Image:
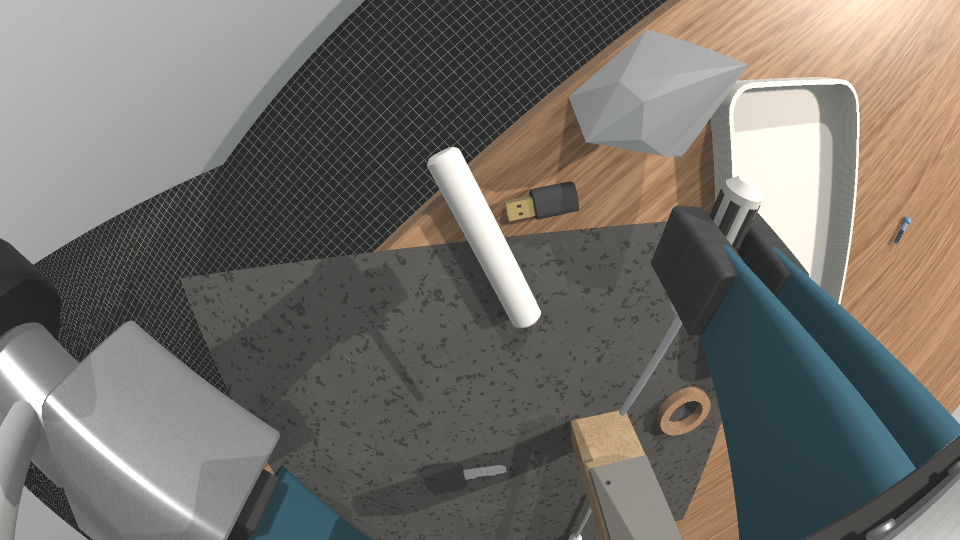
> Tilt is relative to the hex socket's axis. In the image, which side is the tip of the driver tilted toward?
Left
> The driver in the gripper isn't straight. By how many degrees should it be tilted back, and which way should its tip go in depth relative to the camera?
12°, tip toward the camera
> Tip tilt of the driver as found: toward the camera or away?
As found, the tip is tilted 12° away from the camera.
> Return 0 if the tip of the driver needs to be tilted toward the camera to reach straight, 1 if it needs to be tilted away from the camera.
0
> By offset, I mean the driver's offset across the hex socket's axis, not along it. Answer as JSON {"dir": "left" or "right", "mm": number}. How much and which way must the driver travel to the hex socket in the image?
{"dir": "left", "mm": 4.3}
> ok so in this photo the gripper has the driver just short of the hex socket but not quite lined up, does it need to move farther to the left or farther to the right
farther to the left
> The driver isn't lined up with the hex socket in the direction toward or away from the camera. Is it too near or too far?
Too near
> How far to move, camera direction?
8.2 mm away from the camera.
